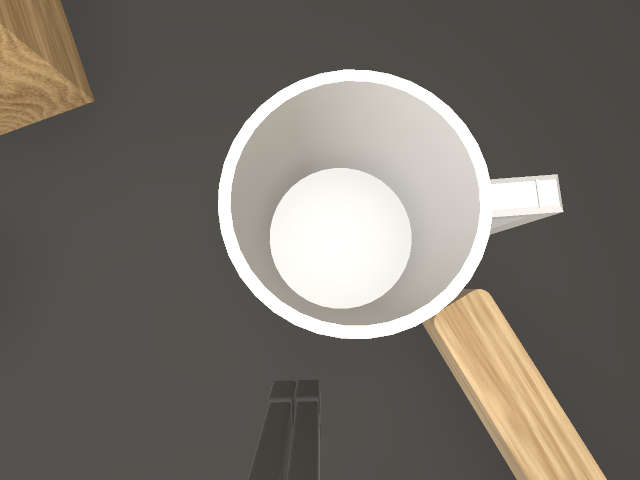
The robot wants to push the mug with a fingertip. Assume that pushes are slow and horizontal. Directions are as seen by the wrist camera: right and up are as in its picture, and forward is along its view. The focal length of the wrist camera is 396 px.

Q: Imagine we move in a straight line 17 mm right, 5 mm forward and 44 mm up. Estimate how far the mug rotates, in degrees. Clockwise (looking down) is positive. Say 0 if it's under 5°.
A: 0

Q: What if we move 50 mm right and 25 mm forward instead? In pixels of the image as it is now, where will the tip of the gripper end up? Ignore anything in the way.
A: (410, 377)

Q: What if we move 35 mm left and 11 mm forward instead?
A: (215, 388)

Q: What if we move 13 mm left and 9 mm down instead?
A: (262, 423)

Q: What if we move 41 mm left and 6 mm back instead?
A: (187, 406)

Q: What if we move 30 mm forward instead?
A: (300, 373)

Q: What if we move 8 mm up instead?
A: (296, 379)
